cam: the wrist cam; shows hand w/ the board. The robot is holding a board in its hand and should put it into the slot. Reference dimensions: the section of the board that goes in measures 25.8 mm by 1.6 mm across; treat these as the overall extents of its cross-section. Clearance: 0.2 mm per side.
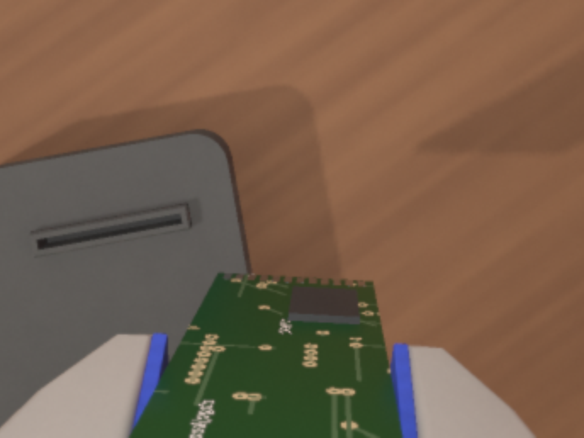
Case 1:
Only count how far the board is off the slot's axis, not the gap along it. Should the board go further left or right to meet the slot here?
left
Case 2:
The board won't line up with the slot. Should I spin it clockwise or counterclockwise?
Spin it 13° counterclockwise.
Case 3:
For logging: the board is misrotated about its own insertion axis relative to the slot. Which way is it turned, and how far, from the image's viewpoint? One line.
clockwise 13 degrees
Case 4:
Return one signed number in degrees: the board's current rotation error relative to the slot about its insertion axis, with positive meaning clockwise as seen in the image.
13
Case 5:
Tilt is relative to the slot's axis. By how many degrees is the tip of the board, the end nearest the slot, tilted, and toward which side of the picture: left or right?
2° to the right
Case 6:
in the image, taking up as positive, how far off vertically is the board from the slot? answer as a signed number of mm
-6 mm
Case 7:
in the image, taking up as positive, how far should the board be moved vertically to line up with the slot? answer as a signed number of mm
+6 mm
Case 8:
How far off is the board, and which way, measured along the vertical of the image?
6 mm toward the bottom
